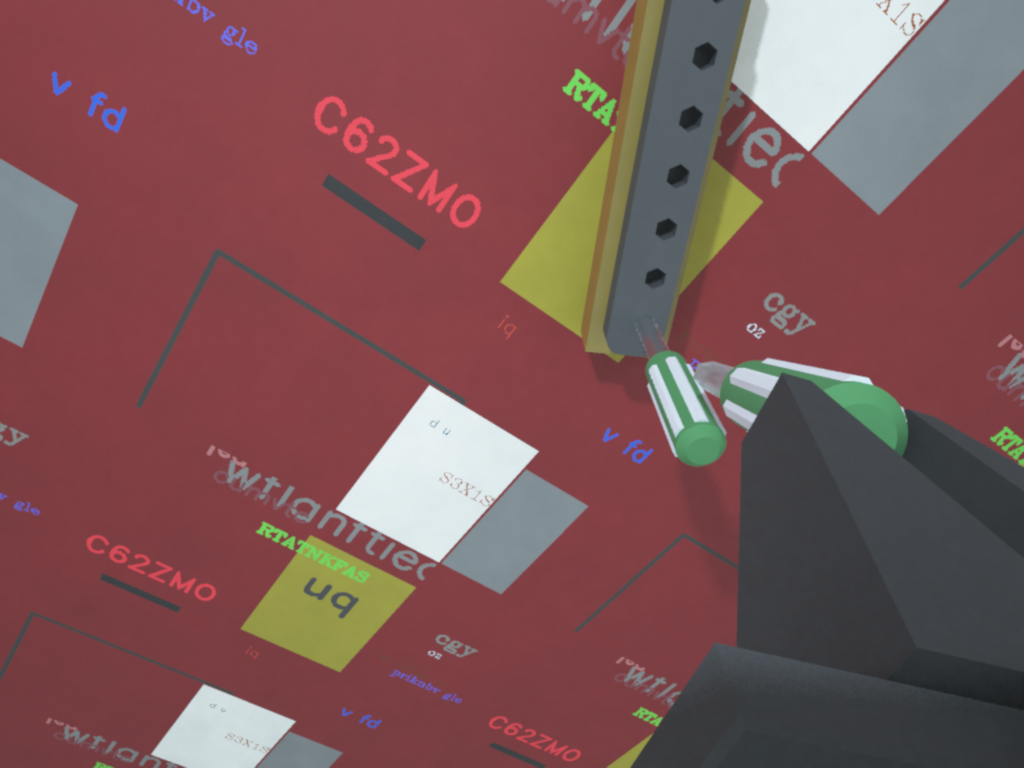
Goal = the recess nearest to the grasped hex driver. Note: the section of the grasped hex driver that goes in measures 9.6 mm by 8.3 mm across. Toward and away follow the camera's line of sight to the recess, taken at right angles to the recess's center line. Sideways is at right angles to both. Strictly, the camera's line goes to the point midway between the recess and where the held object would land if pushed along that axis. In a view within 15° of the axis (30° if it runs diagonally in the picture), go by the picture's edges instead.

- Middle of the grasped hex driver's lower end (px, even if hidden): (707, 374)
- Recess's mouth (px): (655, 278)
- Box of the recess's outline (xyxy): [644, 268, 665, 288]
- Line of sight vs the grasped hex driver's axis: 12 degrees
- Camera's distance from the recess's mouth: 30.1 cm
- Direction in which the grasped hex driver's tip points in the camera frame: [0.10, -0.10, 0.99]
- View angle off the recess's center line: 23 degrees
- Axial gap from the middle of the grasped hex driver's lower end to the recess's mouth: 89.8 mm
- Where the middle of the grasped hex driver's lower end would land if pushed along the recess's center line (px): (654, 282)
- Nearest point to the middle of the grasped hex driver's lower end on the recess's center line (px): (708, 369)
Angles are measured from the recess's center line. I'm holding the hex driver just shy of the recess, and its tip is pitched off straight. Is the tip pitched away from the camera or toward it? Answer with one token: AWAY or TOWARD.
AWAY
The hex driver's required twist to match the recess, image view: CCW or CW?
CCW
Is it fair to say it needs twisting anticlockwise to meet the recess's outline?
Yes
